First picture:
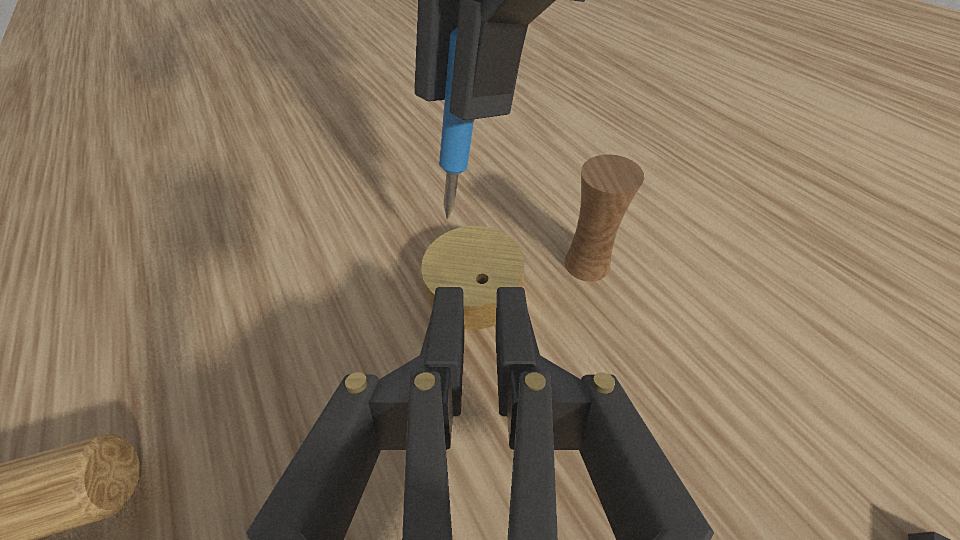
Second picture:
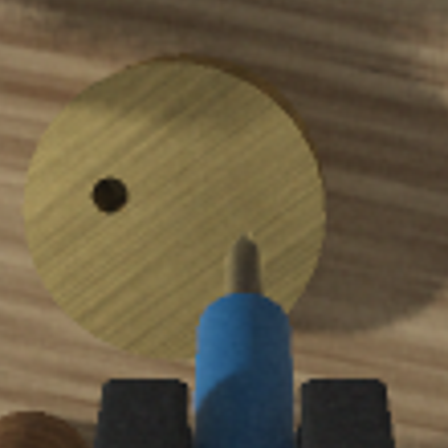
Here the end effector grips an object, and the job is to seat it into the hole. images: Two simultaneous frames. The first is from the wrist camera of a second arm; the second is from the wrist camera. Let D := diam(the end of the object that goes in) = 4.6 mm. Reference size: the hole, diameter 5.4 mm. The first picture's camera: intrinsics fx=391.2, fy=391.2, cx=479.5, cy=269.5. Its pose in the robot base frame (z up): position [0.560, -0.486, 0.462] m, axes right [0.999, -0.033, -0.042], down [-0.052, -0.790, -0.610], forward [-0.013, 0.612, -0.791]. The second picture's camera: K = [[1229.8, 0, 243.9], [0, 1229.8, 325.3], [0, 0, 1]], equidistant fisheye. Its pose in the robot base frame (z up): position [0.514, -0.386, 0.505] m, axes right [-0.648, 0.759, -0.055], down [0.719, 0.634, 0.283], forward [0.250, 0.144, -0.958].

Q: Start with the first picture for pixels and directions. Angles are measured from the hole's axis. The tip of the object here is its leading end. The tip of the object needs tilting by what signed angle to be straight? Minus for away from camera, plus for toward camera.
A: -13°
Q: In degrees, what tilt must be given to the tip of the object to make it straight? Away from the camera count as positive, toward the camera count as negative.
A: +13°
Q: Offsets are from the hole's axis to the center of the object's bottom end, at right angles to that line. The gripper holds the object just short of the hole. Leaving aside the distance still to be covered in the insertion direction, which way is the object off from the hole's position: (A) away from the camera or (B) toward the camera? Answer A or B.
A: A
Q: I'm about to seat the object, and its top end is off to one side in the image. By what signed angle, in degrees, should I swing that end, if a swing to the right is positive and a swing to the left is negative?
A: -12°
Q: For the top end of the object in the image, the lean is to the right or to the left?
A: right
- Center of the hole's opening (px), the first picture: [482, 278]
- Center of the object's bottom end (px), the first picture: [447, 218]
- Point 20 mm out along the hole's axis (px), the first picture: [480, 247]
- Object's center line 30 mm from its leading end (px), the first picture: [455, 147]
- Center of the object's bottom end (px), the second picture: [244, 231]
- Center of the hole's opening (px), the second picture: [110, 195]
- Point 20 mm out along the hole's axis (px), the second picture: [86, 223]
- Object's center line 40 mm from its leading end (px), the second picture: [244, 423]
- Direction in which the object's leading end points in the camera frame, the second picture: [0.00, -0.56, 0.83]
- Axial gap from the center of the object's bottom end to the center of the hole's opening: 20.0 mm
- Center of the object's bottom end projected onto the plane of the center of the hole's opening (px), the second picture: [251, 203]
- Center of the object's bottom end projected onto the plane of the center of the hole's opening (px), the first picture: [452, 250]
